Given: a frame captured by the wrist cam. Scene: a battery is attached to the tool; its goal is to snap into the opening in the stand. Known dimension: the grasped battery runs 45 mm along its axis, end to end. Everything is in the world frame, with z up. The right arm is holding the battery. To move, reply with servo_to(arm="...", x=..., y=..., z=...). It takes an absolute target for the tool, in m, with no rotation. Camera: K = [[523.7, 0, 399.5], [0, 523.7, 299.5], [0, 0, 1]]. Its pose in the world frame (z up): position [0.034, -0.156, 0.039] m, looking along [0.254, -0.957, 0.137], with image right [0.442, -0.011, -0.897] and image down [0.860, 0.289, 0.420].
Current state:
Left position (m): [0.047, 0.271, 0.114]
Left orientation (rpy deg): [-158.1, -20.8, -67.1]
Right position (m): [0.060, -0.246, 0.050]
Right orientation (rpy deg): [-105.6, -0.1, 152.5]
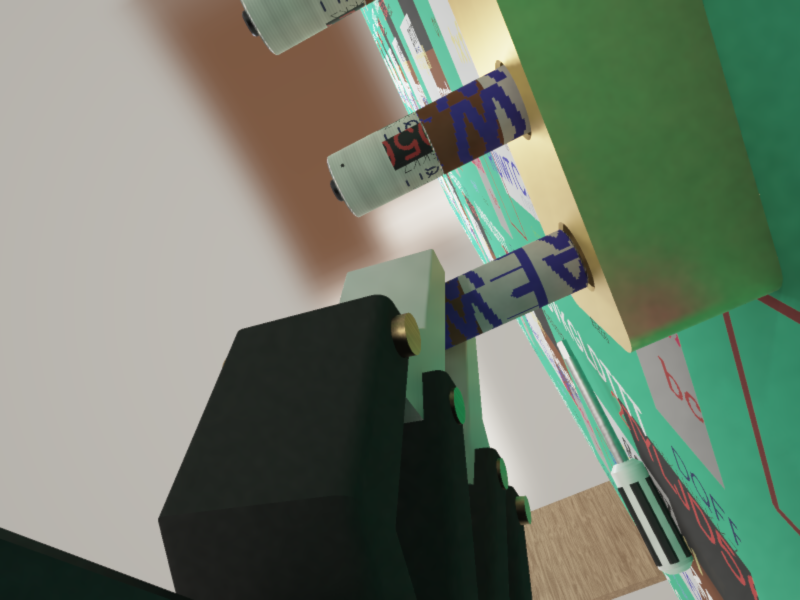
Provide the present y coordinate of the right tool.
-0.246 m

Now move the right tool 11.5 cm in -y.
servo_to(arm="right", x=0.060, y=-0.361, z=0.050)

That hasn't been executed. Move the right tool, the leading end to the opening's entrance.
servo_to(arm="right", x=0.060, y=-0.246, z=0.050)
